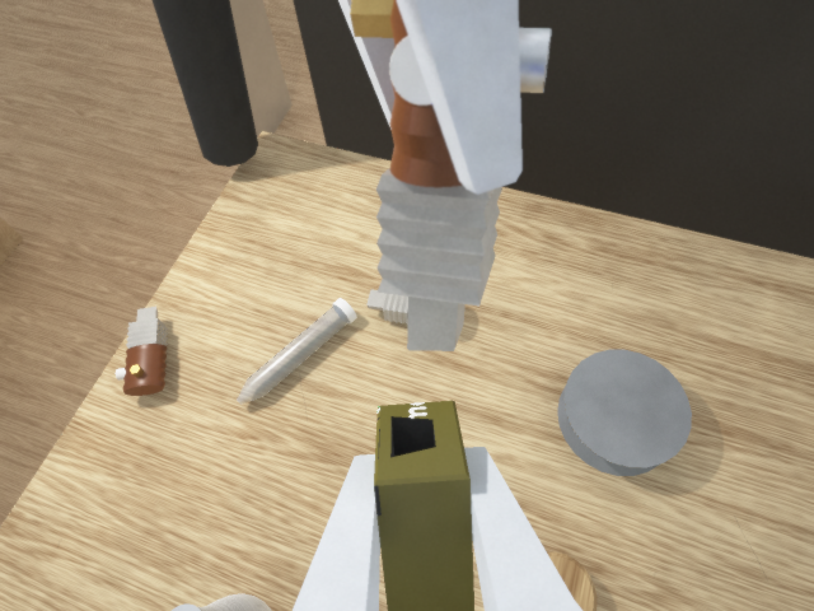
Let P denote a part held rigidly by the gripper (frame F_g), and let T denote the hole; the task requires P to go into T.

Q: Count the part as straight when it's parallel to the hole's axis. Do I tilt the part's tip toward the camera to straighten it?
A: Yes.
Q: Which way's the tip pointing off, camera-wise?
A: Away from the camera.
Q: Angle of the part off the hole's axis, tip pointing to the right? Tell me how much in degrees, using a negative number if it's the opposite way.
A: -5
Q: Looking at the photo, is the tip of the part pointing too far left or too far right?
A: It's pointing too far left.
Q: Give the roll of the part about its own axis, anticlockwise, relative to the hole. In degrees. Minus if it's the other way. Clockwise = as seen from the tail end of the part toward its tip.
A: -16
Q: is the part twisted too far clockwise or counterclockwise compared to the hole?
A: clockwise
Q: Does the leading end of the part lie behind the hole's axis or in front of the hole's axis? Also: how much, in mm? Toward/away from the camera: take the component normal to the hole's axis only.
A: 0 mm
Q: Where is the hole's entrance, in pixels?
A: (412,434)
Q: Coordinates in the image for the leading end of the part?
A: (437,335)
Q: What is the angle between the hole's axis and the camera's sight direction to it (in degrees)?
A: 55 degrees
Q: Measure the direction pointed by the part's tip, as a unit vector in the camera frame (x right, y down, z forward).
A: [-0.02, 0.88, 0.48]
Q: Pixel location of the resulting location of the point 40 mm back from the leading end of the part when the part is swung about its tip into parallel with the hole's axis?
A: (428,163)
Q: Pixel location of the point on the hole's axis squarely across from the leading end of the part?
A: (405,338)
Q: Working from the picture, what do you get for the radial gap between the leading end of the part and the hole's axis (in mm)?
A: 8 mm
